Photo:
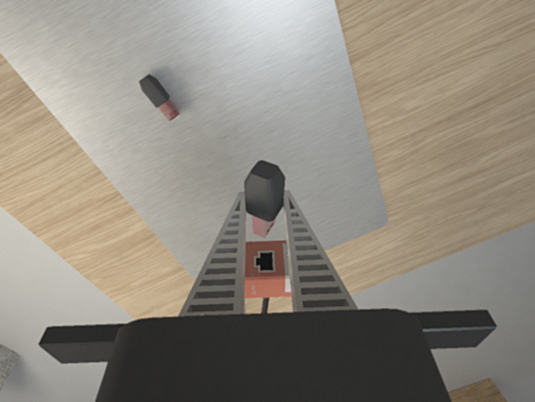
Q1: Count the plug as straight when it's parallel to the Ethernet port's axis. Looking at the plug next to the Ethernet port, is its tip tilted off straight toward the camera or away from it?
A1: Its tip is tilted off away from the camera.
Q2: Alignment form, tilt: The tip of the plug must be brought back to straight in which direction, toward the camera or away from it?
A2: The tip must be brought back 6° toward the camera.
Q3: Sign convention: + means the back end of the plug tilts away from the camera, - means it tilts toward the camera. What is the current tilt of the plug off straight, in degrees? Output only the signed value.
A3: -6
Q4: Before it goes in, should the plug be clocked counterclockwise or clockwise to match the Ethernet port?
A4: counterclockwise
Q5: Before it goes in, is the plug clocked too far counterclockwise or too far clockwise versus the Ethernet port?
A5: clockwise
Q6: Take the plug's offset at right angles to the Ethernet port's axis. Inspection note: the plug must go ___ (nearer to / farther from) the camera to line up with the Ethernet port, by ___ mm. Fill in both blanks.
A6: Nearer to, 2.3 mm
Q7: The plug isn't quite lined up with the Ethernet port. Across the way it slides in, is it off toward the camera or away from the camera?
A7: away
